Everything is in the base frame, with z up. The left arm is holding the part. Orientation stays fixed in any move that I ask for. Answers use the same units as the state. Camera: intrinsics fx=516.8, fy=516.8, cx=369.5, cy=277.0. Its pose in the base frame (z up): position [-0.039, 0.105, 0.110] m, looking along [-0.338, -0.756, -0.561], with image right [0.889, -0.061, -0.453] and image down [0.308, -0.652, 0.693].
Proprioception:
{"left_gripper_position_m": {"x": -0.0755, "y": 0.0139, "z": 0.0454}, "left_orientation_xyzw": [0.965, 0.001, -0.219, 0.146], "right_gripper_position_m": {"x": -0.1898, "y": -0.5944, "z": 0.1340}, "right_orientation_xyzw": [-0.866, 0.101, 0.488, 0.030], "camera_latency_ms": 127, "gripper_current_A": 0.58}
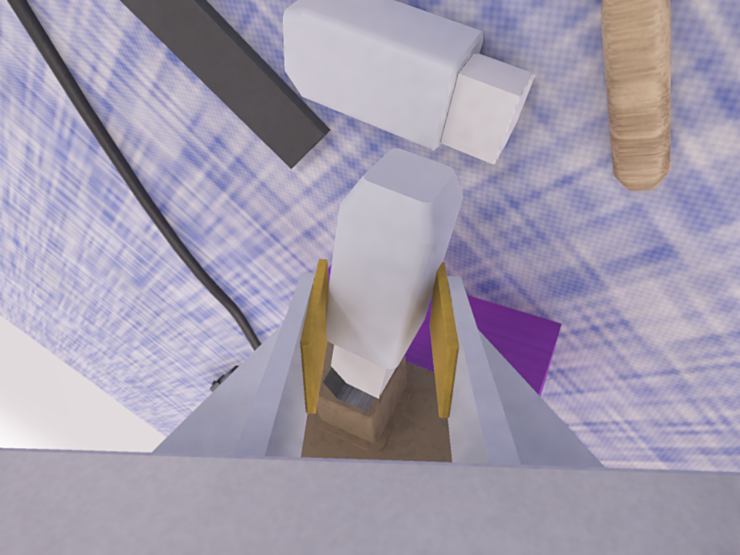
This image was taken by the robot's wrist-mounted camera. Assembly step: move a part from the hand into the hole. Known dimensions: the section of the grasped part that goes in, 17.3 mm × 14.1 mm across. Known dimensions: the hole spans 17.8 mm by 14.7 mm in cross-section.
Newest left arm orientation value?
[0.965, 0.001, -0.219, 0.146]
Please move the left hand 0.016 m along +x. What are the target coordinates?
{"x": -0.0595, "y": 0.0139, "z": 0.0454}
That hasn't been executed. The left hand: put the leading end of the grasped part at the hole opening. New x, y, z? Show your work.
Now at {"x": -0.0755, "y": 0.0139, "z": 0.0454}
Move by {"x": -0.0027, "y": -0.0062, "z": 0.0006}
x: -0.0755 - 0.0027 = -0.0782
y: 0.0139 - 0.0062 = 0.0077
z: 0.0454 + 0.0006 = 0.0460
=> {"x": -0.0782, "y": 0.0077, "z": 0.0460}
